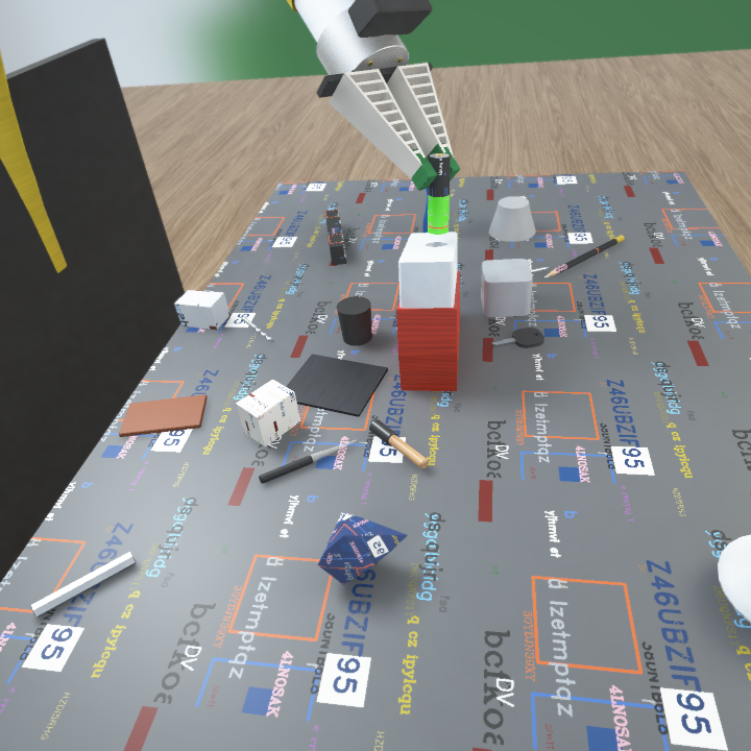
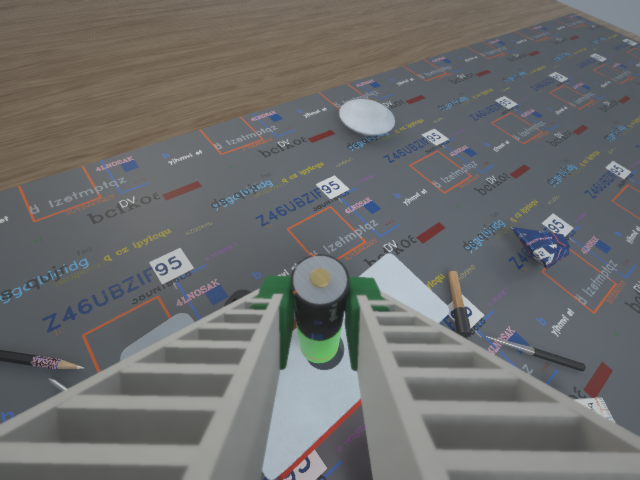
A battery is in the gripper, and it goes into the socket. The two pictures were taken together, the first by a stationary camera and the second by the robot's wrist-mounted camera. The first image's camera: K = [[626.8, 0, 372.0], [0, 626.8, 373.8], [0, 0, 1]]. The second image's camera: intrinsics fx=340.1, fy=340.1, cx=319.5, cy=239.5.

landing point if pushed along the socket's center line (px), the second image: (320, 347)
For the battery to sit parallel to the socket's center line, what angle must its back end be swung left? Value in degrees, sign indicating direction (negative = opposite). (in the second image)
4
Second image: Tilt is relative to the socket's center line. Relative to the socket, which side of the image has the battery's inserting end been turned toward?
Left
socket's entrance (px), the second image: (324, 348)
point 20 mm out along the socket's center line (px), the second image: (322, 340)
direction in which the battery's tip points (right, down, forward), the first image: [0.04, 0.86, 0.51]
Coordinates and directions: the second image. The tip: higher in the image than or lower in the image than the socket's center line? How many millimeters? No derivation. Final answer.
higher, 1 mm
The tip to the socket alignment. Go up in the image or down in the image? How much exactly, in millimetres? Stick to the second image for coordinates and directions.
down, 1 mm
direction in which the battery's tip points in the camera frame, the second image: [-0.01, 0.56, 0.83]
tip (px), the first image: (438, 231)
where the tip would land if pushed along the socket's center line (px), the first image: (438, 244)
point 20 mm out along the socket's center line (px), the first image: (435, 221)
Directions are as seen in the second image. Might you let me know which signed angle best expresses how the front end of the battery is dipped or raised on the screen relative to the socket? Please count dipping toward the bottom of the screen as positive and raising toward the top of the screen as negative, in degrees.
+6°
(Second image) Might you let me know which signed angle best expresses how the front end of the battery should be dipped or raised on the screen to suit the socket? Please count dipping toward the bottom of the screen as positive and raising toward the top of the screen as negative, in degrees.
-6°
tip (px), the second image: (319, 343)
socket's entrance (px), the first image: (436, 244)
